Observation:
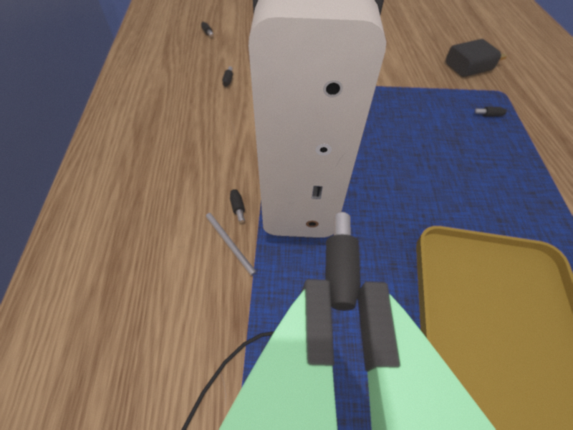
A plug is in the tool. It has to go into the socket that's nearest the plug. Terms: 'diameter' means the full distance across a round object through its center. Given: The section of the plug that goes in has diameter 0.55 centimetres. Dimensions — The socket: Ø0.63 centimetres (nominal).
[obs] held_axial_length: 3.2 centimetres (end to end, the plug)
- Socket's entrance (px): (332, 88)
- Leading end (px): (341, 215)
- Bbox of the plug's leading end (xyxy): [336, 212, 347, 218]
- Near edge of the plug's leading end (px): (341, 212)
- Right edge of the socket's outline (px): (340, 87)
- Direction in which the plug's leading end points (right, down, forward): [0.09, -0.81, 0.58]
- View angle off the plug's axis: 54 deg
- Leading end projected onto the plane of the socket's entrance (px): (334, 100)
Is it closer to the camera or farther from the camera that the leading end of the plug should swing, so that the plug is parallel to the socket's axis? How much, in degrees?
2 deg closer
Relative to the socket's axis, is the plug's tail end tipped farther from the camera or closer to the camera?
Closer
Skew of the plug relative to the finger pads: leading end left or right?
Right
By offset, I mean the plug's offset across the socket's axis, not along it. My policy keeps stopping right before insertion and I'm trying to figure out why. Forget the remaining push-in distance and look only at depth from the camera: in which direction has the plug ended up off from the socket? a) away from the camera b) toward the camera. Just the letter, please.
a
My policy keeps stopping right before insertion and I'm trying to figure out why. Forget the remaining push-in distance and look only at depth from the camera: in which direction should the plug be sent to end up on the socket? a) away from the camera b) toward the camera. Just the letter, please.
b
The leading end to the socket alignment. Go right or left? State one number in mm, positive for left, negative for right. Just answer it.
0
